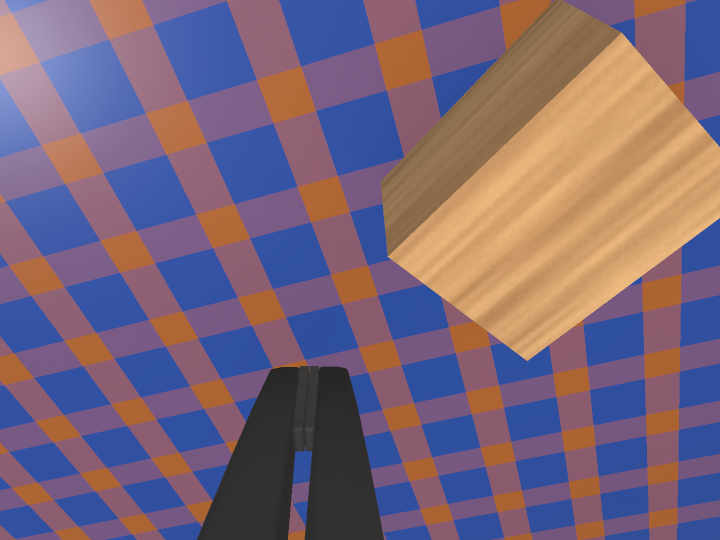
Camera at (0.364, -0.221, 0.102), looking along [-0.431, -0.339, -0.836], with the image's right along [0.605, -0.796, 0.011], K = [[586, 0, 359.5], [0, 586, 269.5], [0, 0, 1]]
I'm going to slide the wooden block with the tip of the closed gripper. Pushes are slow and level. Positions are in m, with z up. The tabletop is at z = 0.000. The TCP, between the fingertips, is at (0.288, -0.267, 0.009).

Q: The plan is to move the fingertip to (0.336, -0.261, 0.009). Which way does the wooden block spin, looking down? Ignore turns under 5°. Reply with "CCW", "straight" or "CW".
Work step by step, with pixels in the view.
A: The push goes from (310, 376) to (434, 199).
In the view, it goes mostly up.
The center of mass is at (541, 185). Projected to the push's height, it's at (534, 173).
The push's line passes left of the center of mass.
Pushing up, left of the center of mass, turns it clockwise.
Answer: CW

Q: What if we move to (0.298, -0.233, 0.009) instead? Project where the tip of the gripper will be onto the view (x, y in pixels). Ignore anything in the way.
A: (192, 262)
